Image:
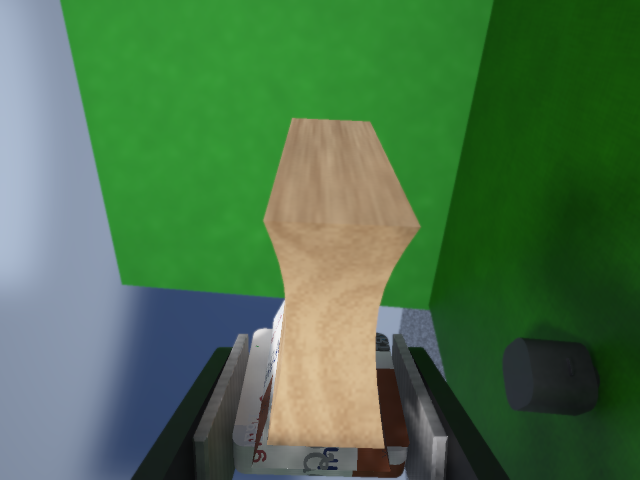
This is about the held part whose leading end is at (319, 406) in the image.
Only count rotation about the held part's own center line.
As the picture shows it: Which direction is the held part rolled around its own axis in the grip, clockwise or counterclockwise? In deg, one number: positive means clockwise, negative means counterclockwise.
0
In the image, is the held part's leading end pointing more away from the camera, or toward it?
away
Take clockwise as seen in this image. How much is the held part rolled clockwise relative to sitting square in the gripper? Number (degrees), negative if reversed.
0
